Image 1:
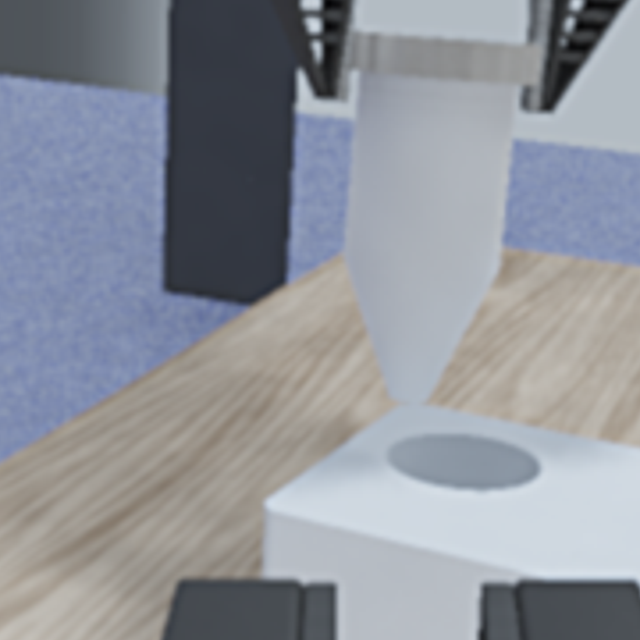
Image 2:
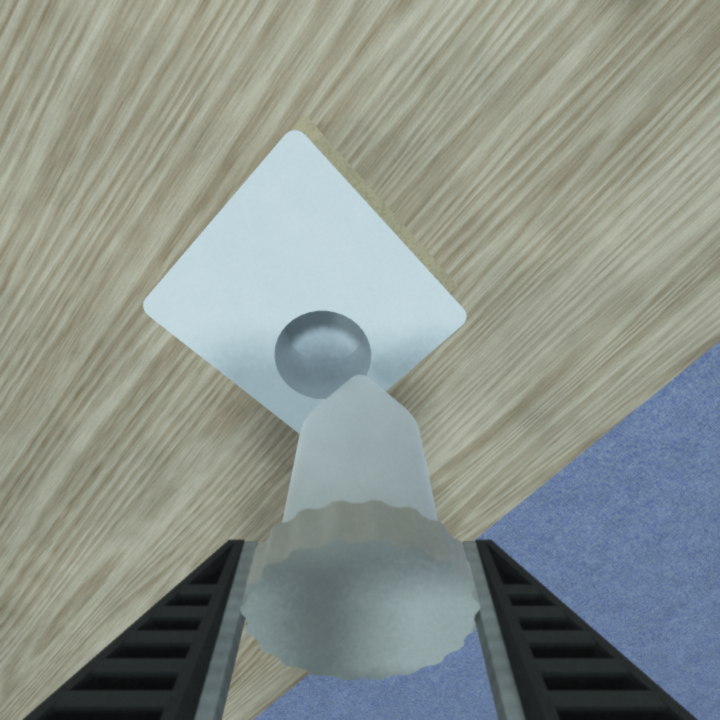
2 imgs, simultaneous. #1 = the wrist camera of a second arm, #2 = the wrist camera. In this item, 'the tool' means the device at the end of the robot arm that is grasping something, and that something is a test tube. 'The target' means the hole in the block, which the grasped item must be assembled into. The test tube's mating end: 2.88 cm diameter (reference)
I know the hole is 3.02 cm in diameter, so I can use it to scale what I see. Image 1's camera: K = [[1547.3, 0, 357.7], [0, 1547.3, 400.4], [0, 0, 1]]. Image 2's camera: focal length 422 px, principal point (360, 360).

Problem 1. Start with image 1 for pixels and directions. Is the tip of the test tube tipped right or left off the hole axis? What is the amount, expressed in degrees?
Left, 0.6°
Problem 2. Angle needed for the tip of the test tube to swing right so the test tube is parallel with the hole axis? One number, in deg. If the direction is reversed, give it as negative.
+0.6
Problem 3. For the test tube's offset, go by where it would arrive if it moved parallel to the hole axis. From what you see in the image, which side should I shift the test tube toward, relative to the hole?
The right
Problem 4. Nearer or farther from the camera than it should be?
nearer
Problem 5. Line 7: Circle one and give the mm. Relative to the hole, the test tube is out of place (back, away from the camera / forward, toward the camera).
Forward, toward the camera, 1 mm
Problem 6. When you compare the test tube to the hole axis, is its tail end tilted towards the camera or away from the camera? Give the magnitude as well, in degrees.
Away, 5.3°
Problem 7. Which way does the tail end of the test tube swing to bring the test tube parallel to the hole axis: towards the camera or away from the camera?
Towards
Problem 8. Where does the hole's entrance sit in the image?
(463, 461)
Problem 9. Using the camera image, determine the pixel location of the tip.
(408, 398)
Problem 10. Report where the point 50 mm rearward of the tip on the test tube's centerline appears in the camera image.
(432, 131)
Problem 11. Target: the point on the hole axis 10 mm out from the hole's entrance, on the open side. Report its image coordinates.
(468, 412)
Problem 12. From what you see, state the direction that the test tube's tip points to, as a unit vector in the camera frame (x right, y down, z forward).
[-0.08, 0.97, 0.24]
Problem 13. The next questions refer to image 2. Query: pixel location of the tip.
(360, 385)
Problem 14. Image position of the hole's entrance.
(323, 356)
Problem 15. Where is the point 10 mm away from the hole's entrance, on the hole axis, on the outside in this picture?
(322, 370)
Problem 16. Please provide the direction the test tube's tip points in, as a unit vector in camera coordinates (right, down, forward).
[0.00, -0.48, 0.88]
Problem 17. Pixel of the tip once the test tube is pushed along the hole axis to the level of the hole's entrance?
(358, 367)
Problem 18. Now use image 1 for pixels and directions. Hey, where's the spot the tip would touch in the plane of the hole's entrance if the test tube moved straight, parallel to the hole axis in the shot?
(403, 458)
